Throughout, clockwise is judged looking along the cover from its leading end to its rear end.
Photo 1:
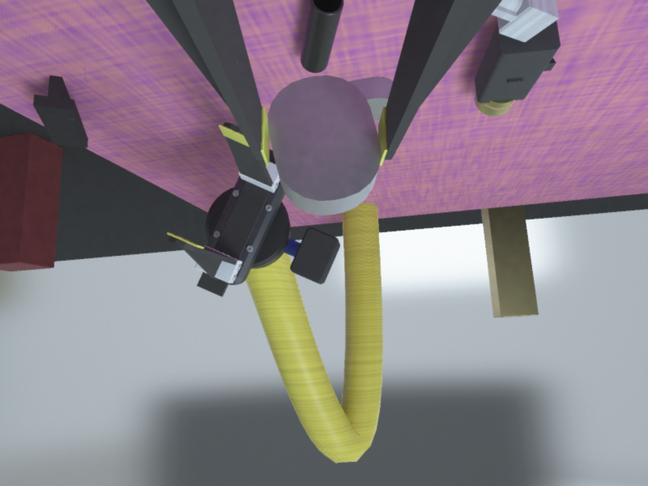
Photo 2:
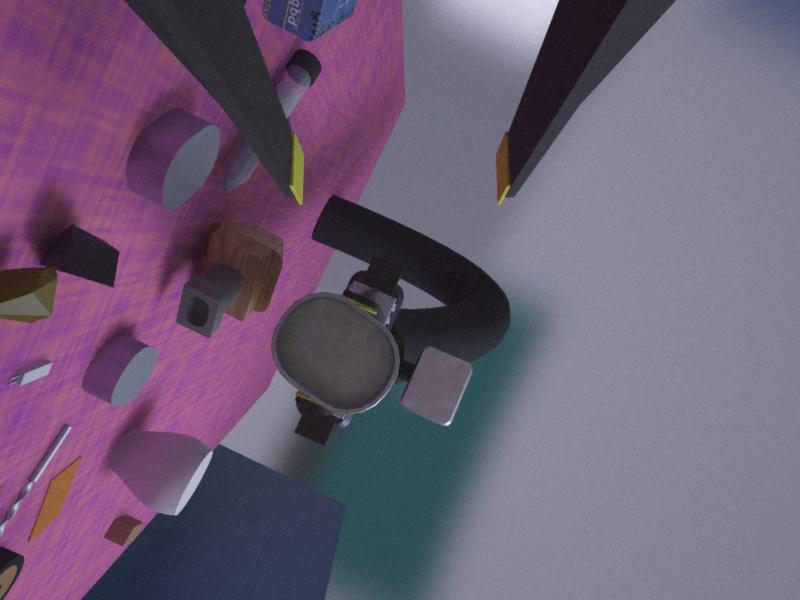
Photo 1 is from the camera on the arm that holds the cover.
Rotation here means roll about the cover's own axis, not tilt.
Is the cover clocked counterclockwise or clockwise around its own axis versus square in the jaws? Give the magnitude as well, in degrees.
13 deg clockwise
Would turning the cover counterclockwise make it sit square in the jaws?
Yes
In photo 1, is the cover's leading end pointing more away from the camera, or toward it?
Away
